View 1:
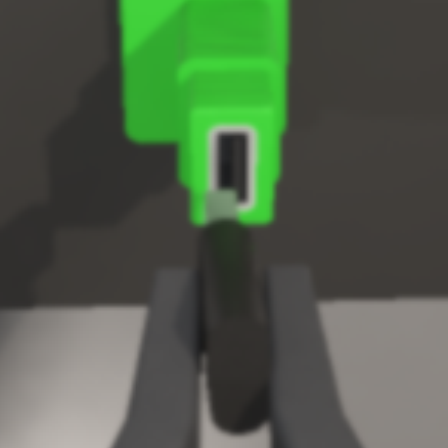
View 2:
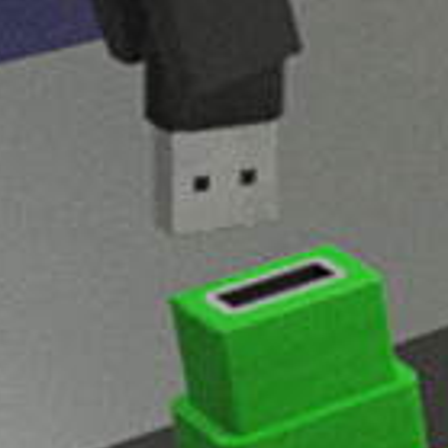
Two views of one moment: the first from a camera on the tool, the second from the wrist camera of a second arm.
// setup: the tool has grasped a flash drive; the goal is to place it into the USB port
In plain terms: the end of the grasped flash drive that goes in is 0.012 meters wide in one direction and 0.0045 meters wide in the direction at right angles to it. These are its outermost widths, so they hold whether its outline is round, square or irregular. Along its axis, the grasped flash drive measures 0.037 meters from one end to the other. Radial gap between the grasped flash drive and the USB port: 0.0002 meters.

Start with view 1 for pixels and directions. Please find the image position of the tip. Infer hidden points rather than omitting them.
[220, 229]

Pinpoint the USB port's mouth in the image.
[232, 168]

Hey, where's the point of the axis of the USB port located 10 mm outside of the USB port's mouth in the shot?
[234, 206]

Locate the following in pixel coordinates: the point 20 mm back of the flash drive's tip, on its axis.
[229, 299]

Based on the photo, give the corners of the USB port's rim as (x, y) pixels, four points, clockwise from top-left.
[215, 132], [248, 131], [248, 203], [216, 204]

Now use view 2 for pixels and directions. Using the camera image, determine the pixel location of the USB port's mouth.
[275, 285]

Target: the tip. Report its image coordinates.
[214, 223]

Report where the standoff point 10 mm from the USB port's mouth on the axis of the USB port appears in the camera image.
[261, 202]

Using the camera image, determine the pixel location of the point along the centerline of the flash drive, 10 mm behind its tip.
[215, 136]

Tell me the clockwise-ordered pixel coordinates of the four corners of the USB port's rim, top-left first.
[212, 296], [316, 261], [337, 275], [233, 310]

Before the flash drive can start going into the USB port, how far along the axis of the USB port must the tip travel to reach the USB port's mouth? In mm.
8.4 mm

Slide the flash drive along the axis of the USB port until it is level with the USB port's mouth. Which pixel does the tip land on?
[227, 293]

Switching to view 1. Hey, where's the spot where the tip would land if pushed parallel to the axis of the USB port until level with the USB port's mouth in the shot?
[218, 196]

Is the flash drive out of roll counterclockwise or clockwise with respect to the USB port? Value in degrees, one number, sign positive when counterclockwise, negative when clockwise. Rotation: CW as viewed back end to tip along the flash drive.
1

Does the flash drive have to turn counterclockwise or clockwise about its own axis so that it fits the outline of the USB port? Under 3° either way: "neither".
neither

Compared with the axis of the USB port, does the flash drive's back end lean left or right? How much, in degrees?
2° right

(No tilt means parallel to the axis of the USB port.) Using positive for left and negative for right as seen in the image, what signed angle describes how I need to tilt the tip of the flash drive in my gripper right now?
-2°

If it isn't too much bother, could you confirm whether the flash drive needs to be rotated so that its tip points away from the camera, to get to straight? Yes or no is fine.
No

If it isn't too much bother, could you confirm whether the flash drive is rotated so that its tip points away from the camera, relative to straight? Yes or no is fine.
Yes

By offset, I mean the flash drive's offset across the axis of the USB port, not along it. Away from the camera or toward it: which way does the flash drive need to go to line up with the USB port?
toward

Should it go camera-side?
Yes.

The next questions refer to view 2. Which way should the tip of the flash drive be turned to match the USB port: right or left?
Right

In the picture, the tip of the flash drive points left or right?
left
